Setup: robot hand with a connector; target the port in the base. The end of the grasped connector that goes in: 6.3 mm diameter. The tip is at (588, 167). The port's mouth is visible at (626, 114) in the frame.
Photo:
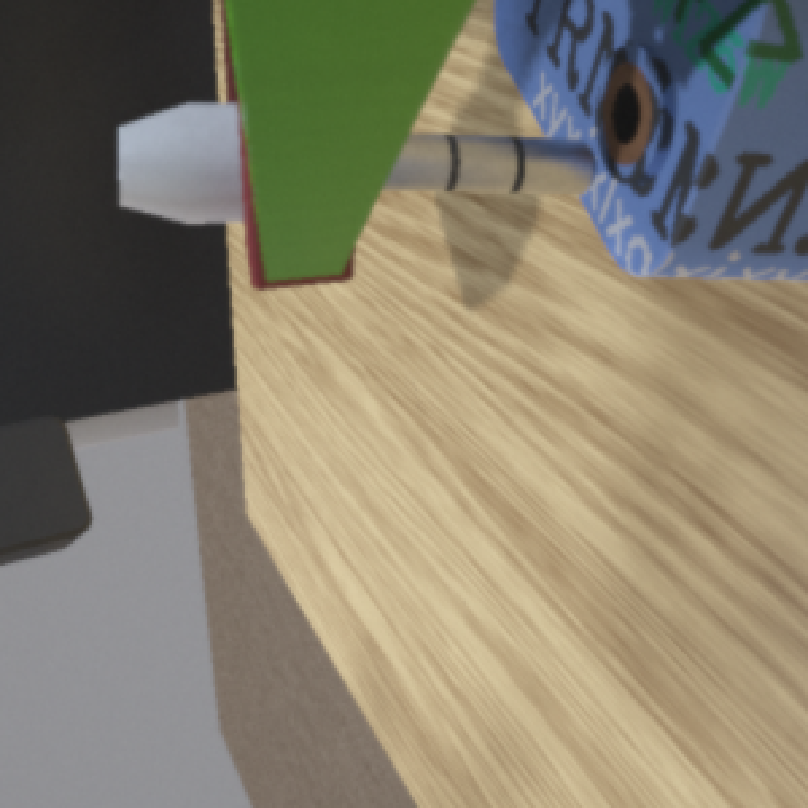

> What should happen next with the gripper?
Move the connector 6 mm up in the image and 5 mm towards the camera. Then push it straight in.
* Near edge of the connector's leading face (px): (596, 168)
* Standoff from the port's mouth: 2 mm
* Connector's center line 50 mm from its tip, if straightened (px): (137, 165)
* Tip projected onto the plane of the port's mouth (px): (604, 168)
